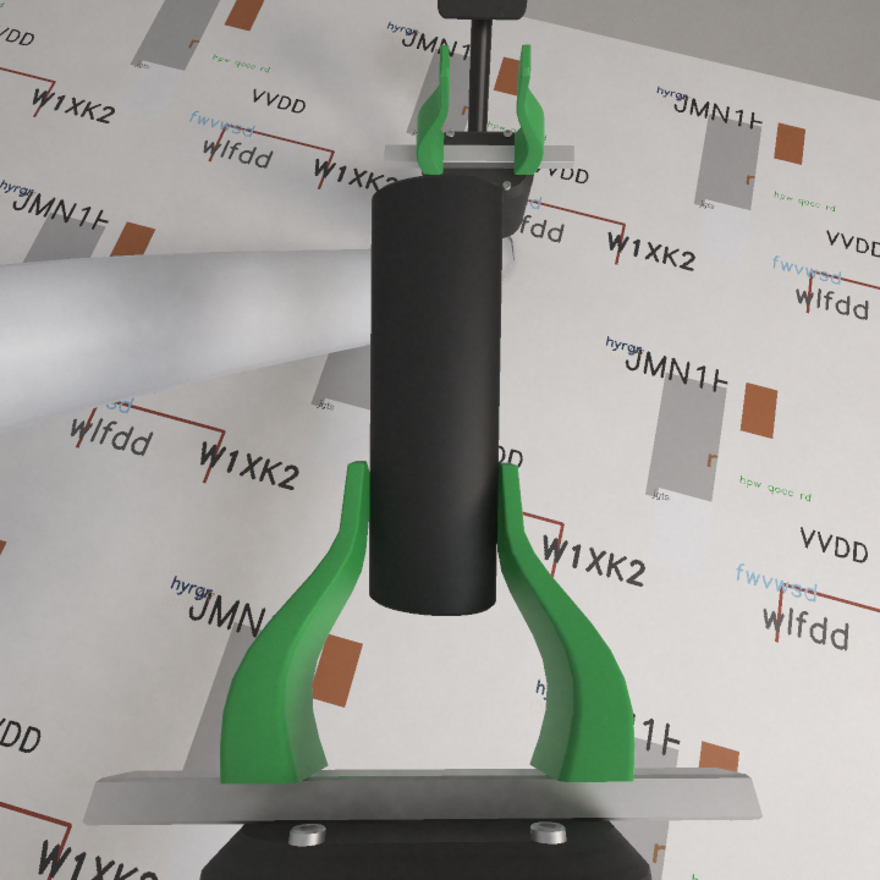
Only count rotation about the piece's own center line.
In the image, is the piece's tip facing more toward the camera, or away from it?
away
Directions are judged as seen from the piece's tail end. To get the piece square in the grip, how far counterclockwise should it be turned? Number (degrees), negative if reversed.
-12
